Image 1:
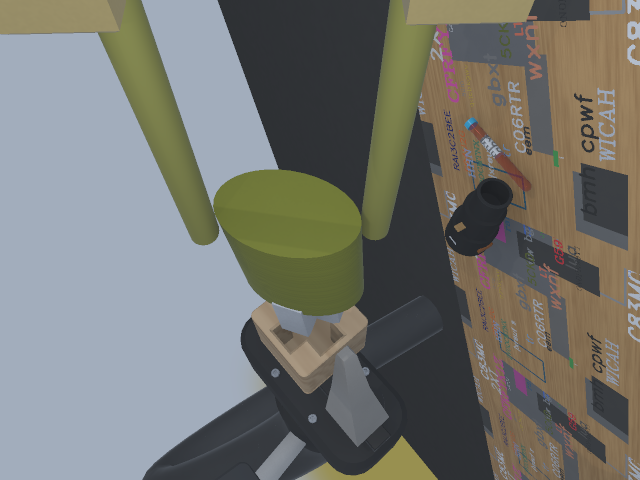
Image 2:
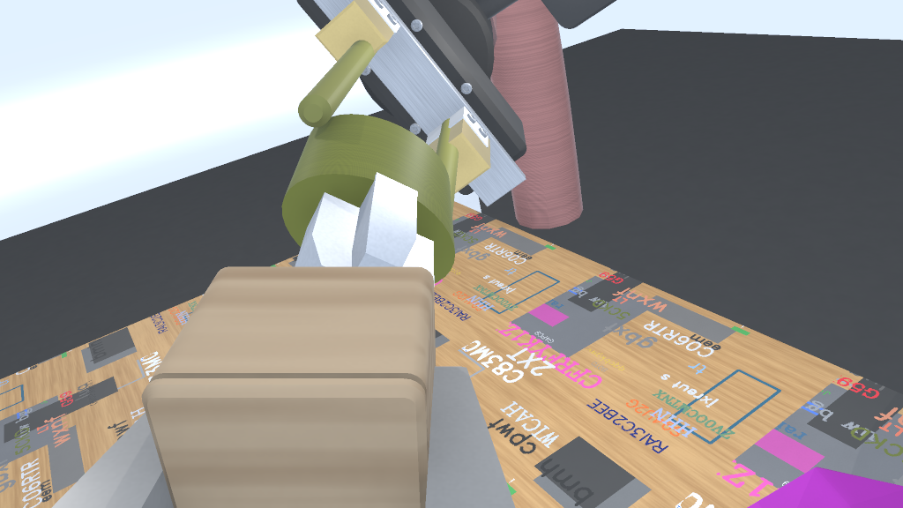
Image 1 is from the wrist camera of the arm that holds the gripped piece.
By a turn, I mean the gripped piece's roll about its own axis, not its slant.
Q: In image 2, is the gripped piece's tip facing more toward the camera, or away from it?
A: toward

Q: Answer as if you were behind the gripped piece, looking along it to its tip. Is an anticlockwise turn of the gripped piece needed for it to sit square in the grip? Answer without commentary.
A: yes

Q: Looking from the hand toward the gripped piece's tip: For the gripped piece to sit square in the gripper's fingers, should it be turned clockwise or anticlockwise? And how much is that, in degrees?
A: anticlockwise, 23°
